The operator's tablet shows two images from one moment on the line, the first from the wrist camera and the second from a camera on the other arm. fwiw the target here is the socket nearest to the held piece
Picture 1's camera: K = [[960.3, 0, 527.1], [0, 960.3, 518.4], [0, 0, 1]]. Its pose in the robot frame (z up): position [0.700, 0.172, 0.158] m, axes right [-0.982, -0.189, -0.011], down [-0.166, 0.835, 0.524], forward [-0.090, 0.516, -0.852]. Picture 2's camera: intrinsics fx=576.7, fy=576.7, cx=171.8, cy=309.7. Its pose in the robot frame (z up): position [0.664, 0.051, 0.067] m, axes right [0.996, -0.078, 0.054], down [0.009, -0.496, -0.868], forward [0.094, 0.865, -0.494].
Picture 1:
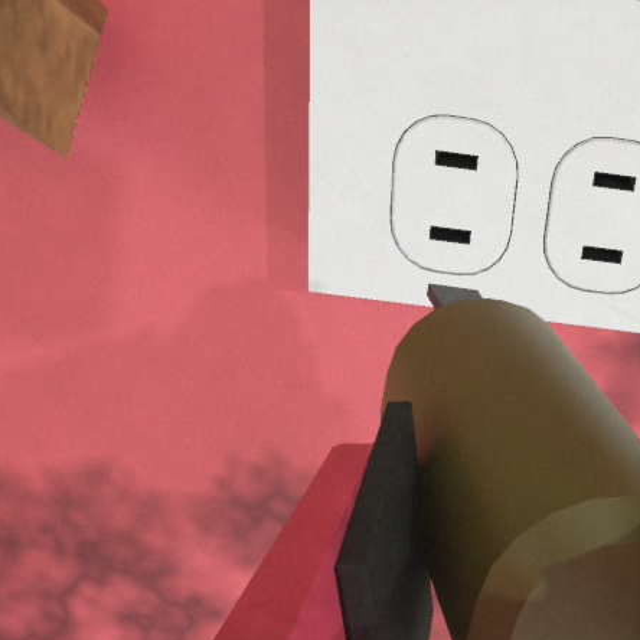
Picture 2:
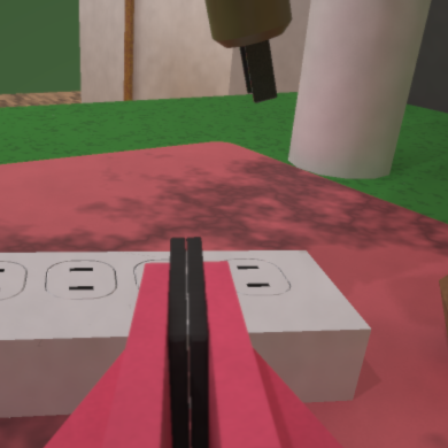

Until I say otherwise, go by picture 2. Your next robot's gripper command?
Swing the held piece's tail end 16° right and 5° away from the camera, pivoting on its tip. Twist it 7° counterclockwise, as seen from its tail end. Shift the held piece 4 mm right and 3 mm towards the camera. Then guide it straight in.
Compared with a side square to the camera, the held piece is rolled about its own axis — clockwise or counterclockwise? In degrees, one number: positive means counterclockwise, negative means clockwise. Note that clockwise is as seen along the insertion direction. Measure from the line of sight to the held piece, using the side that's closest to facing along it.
+7
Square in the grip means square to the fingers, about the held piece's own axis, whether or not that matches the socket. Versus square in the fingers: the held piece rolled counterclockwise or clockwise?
clockwise
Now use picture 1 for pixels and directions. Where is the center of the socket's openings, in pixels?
(453, 198)
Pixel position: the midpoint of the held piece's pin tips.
(441, 338)
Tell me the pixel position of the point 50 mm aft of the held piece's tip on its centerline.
(563, 564)
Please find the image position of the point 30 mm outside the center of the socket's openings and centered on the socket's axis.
(437, 247)
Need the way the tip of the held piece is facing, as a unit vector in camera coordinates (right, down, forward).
[-0.28, -0.54, 0.79]
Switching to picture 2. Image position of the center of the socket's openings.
(252, 276)
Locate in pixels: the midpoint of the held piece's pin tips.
(261, 95)
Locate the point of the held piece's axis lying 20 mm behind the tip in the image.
(249, 18)
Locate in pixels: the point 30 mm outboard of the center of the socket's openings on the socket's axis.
(265, 184)
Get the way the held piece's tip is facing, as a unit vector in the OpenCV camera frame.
[0.24, 0.83, 0.51]
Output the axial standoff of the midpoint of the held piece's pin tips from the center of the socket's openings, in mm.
54 mm
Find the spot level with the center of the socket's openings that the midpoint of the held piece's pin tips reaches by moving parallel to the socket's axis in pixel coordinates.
(240, 270)
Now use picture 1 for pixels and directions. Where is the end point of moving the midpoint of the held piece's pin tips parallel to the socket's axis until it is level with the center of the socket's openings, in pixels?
(468, 226)
